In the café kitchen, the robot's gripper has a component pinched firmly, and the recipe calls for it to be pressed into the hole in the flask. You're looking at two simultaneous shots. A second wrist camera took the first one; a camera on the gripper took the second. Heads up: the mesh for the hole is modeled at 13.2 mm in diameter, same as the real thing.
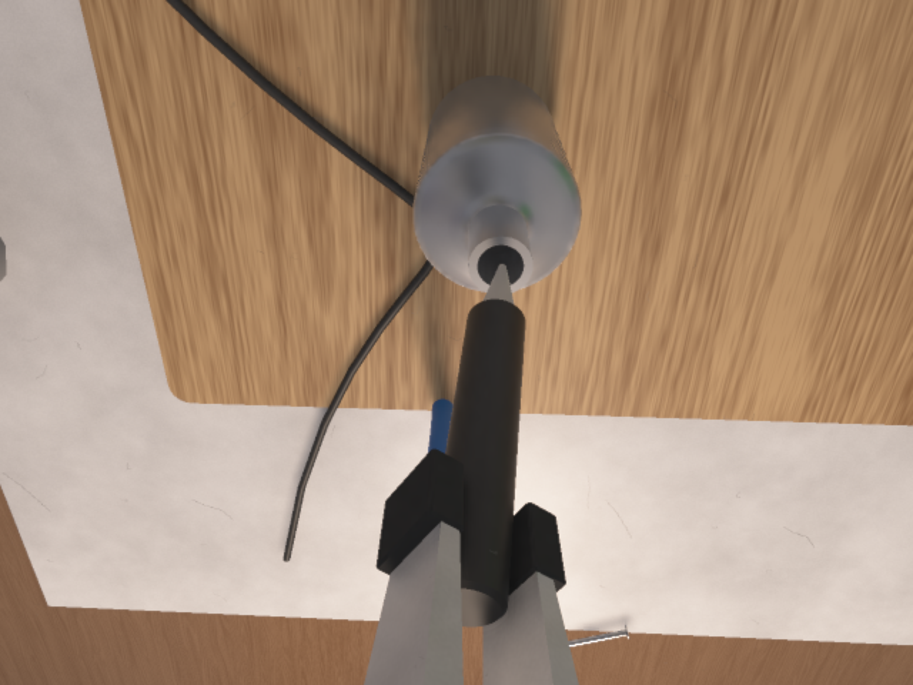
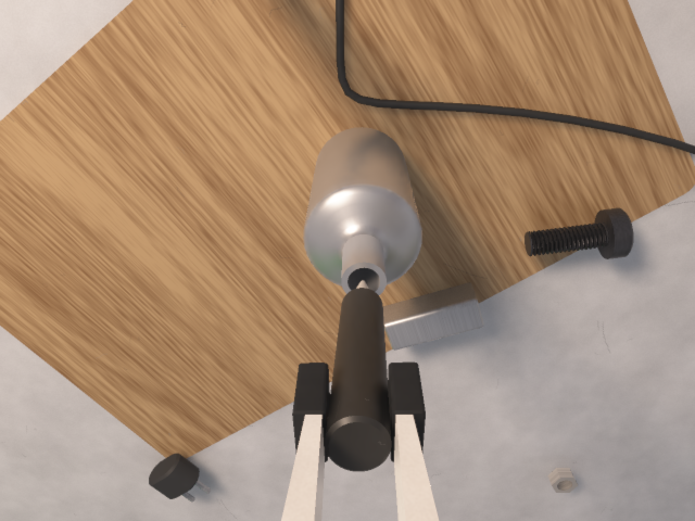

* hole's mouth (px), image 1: [500, 266]
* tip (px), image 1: [502, 267]
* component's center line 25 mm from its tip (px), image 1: [496, 323]
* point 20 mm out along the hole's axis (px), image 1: [503, 299]
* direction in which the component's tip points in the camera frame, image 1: [0.11, -0.66, 0.75]
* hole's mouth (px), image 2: [363, 281]
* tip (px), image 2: [362, 282]
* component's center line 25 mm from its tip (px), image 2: [362, 307]
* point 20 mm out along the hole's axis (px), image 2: [364, 310]
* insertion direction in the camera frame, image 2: [0.01, -0.49, 0.87]
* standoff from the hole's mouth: 0.4 mm
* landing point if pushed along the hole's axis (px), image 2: [362, 282]
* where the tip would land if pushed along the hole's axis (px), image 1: [502, 266]

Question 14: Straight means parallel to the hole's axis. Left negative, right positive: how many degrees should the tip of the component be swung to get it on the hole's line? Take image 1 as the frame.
-6°

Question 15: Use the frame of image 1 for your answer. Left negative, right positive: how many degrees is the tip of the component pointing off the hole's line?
6°

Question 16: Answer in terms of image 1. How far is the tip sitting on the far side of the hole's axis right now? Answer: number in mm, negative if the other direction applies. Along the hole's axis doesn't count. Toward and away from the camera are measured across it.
0.1

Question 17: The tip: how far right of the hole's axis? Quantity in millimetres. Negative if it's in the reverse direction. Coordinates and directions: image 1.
0.5

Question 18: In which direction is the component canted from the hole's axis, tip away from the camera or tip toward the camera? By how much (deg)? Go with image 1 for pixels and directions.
toward, 9 deg

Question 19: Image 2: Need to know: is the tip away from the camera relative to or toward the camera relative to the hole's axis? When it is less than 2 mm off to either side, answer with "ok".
ok

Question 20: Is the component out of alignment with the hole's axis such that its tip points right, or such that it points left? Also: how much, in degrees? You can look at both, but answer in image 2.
right, 1 deg
